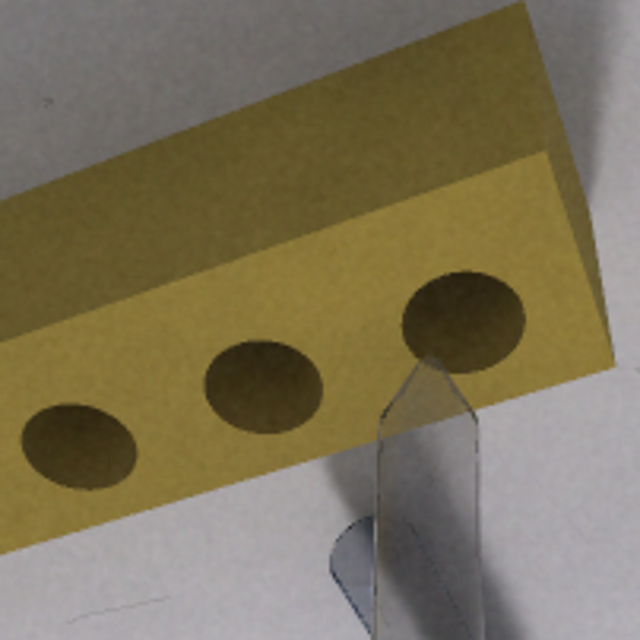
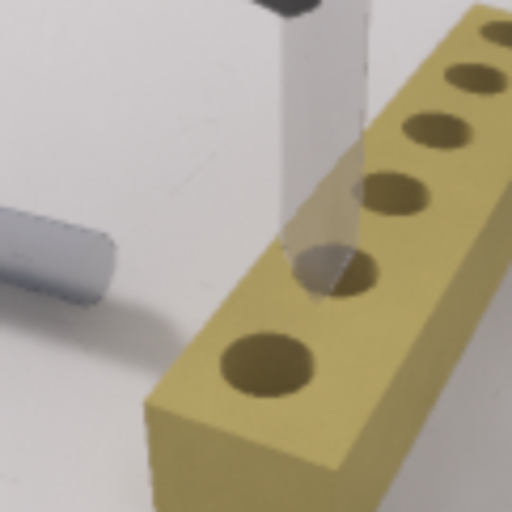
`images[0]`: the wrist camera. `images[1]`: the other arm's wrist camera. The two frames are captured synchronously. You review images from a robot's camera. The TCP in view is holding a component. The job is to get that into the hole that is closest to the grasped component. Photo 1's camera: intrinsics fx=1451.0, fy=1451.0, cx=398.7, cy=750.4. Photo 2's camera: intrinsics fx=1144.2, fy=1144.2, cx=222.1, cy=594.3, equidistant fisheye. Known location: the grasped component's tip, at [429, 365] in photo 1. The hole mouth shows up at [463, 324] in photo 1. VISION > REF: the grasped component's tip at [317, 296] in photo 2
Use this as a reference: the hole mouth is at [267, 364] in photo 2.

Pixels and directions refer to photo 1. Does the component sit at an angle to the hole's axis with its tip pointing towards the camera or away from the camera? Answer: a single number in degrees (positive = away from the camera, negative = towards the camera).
-3

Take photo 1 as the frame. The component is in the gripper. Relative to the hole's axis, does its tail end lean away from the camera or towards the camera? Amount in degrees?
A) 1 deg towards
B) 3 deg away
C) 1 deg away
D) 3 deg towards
B

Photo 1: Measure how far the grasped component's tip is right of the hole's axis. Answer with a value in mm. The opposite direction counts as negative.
-4.1

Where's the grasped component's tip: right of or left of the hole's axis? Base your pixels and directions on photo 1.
Left

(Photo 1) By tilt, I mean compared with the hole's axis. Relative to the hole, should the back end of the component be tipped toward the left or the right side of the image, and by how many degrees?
Toward the right side, 2 degrees

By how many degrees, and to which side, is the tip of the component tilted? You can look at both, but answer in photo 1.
2° to the right

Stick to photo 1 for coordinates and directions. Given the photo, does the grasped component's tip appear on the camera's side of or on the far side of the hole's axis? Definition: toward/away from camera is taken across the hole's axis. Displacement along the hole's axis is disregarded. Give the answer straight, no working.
Camera's side

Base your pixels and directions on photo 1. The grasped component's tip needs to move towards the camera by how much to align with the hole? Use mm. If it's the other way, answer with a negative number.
-5.5
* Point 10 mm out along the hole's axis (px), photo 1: [467, 381]
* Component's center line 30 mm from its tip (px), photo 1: [427, 583]
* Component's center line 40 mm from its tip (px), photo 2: [324, 29]
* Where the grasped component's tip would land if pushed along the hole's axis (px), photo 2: [314, 367]
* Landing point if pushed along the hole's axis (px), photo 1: [425, 287]
